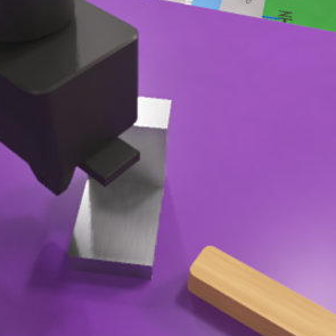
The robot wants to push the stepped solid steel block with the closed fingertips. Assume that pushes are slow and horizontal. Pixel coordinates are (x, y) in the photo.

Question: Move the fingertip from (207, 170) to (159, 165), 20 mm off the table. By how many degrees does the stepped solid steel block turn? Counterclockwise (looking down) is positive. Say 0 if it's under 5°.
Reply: 25
